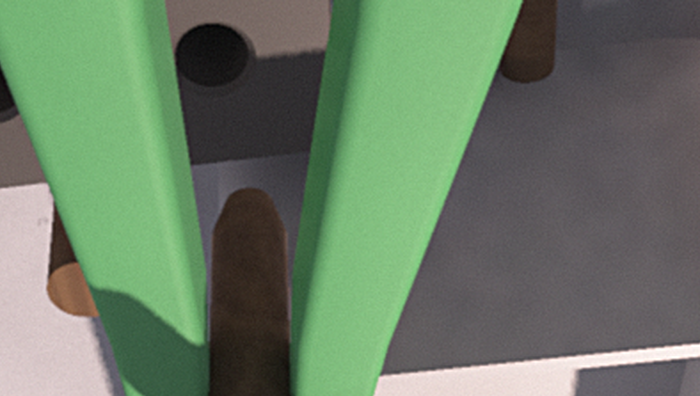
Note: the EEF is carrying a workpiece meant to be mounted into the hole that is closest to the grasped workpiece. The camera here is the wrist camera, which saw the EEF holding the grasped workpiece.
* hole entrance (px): (211,59)
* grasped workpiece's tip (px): (249,206)
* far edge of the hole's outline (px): (213,91)
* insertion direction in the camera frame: [-0.04, -0.77, 0.63]
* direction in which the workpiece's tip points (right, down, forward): [0.00, -0.79, 0.61]
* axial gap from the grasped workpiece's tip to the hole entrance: 30.5 mm
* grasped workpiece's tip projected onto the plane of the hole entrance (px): (240,59)
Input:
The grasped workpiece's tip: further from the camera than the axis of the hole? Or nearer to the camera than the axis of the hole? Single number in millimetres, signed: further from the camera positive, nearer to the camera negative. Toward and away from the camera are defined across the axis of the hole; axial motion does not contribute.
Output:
0.2
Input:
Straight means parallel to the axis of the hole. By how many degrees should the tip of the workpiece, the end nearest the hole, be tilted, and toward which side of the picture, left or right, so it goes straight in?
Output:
2.3° to the left
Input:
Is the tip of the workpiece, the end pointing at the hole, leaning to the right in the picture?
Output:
Yes
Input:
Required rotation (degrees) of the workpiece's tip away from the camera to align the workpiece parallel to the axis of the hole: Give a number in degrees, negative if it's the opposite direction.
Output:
1.3
